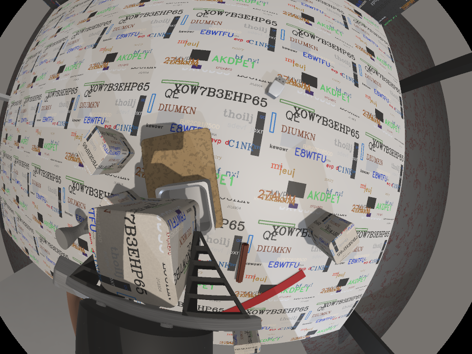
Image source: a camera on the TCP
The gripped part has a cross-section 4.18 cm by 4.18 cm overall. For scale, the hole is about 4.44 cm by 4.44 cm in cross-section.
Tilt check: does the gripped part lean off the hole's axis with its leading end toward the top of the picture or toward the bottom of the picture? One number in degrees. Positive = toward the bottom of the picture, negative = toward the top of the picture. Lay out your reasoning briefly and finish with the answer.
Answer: Leading end at (171, 228)
50 mm back along its center line: (133, 255)
If it were straight, that would be at (141, 266)
The difference has a component of 9.9 px toward the top of the picture
At about 1.95 px/mm, that's 9.9 / 1.95 = 5.1 mm
Its tail end leans asin(5.1 / 50) = 6° that way, so its leading end points toward the bottom of the picture
So: 6
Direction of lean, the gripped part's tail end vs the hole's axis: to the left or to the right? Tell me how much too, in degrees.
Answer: left, 3°
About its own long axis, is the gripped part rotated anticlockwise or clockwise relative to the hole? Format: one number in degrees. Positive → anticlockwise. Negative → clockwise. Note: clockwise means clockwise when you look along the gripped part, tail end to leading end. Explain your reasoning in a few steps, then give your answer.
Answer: Across its leading end, its midline runs from (170, 199) to (173, 254)
Matched to the hole, that would run from (166, 199) to (176, 254)
So it's rolled about 8° clockwise
So: -8
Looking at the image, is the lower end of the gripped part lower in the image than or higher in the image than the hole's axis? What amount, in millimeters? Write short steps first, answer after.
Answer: Leading end at (171, 228), hole at (184, 211)
Gap along the axis ≈ 43.9 mm
Pushed straight in, it lands at (184, 211)
Its miss has a component of 0.3 px toward the top of the picture
Scale that way ≈ 1.02 px/mm
Offset = 0.3 / 1.02 = 0.3 mm
So: higher, 0.3 mm
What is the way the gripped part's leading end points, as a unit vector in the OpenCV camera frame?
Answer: [0.00, 0.04, 1.00]
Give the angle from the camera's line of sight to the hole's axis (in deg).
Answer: 20°
